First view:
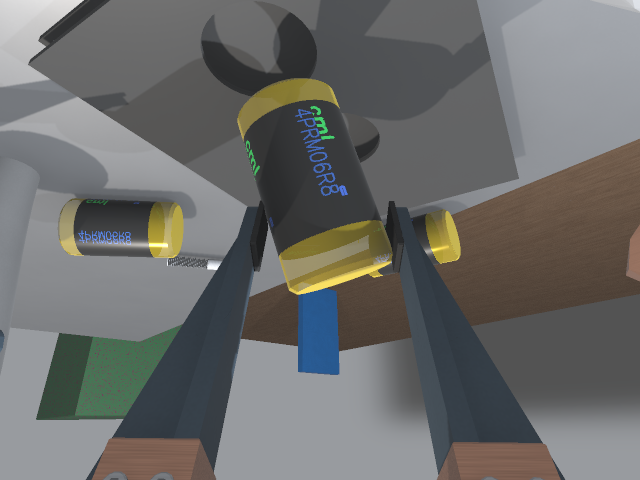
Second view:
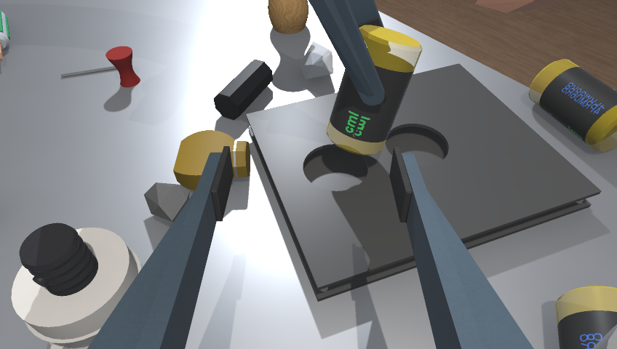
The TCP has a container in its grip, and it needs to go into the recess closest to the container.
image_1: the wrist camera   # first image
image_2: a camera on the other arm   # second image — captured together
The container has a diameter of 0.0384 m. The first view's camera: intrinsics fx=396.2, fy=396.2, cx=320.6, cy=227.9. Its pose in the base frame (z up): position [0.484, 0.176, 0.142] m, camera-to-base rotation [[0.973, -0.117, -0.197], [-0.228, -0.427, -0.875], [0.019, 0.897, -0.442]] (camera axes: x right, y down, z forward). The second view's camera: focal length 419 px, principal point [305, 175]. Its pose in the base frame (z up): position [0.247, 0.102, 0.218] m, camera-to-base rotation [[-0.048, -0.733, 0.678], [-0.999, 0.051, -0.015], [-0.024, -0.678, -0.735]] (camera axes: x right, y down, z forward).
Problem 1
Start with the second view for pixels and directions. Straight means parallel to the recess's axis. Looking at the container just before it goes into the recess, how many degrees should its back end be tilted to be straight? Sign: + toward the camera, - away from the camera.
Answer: +16.6°
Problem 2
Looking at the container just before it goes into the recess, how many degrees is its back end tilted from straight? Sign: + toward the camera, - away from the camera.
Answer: -16.6°
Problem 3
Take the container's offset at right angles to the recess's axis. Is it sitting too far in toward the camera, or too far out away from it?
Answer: Too far out away from it
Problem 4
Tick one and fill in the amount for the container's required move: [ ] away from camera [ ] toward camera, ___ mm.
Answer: Toward camera, 8.3 mm
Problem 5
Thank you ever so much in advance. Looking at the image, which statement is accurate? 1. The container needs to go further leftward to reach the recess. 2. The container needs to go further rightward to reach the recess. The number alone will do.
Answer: 1
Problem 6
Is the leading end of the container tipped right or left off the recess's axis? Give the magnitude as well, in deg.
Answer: left, 13.7°
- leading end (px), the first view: [285, 107]
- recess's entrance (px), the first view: [259, 55]
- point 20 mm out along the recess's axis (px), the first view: [257, 95]
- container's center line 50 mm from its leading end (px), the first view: [326, 227]
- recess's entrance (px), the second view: [335, 166]
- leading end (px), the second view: [353, 141]
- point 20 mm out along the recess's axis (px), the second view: [336, 144]
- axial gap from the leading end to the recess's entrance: 16.0 mm
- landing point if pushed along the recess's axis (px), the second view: [352, 158]
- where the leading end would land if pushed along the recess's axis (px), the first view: [286, 76]
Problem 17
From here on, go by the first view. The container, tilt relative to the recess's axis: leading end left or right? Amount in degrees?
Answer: left, 18.8°
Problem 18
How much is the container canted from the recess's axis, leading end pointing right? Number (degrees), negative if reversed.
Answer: -18.8
